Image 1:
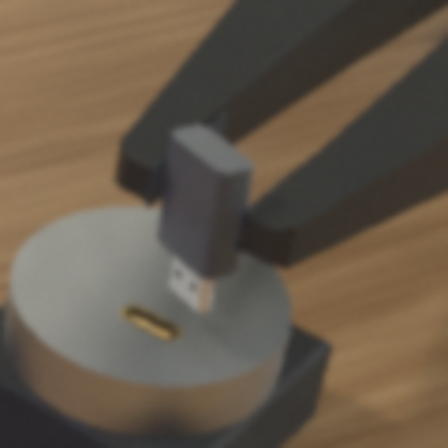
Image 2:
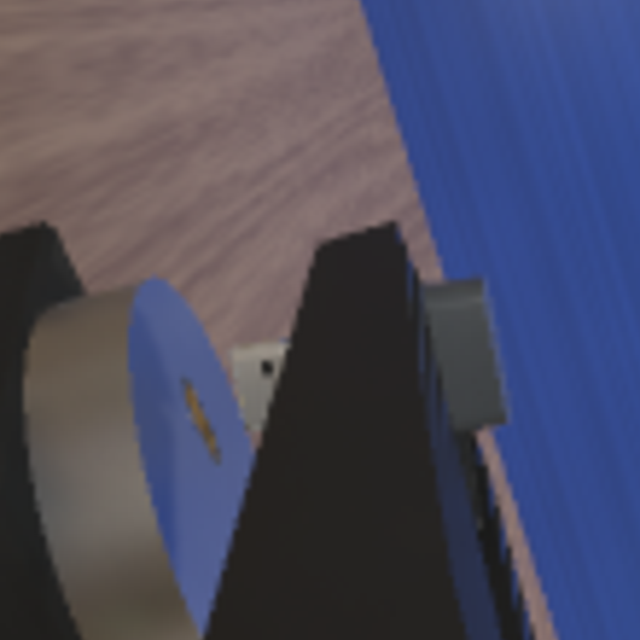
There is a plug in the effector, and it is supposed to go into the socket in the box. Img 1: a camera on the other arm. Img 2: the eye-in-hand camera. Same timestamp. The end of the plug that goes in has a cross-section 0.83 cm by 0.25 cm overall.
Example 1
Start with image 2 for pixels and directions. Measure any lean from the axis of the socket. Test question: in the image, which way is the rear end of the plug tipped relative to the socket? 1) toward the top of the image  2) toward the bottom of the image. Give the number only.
2

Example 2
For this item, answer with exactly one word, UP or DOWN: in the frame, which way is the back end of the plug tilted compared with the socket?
DOWN

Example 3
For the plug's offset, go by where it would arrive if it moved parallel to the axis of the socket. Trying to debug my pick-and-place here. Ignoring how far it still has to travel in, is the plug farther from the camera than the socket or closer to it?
Closer

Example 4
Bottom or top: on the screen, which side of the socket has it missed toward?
top

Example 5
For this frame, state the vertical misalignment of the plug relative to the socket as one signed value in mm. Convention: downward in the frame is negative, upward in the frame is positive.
+1.9 mm
